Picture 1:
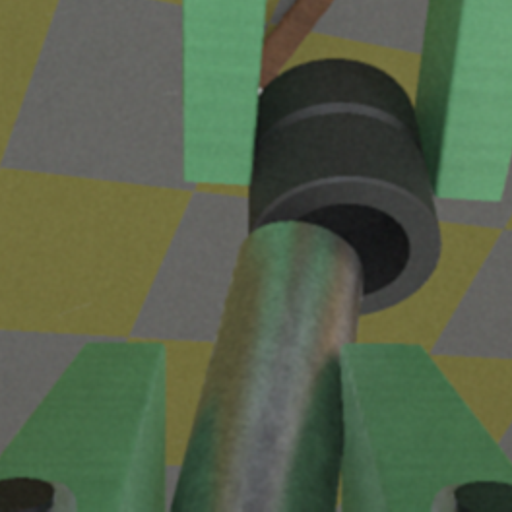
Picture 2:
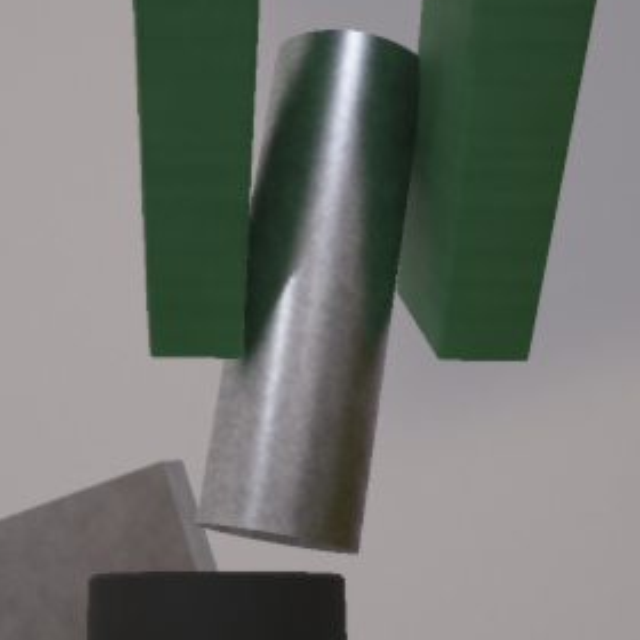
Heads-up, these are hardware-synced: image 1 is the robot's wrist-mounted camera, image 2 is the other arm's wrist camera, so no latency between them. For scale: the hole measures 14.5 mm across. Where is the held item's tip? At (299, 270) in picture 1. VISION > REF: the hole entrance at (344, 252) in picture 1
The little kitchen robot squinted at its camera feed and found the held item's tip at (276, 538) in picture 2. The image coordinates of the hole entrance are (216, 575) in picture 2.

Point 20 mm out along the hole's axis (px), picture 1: (360, 406)
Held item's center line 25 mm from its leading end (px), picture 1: (260, 472)
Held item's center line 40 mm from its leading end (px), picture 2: (344, 103)
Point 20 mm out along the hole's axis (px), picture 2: (214, 340)
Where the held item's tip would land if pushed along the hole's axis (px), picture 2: (277, 574)
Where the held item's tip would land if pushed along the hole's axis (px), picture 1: (298, 250)
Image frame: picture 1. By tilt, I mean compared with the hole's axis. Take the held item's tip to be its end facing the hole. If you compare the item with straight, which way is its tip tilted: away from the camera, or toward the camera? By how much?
Away from the camera, 2 degrees
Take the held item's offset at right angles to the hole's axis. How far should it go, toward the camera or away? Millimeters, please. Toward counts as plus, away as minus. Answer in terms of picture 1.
-1 mm
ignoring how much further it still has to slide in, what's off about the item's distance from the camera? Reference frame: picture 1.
it's too close
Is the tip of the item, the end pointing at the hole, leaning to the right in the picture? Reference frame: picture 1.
Yes
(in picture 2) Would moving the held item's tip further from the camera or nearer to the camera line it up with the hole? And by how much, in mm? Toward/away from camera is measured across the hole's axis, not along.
0 mm
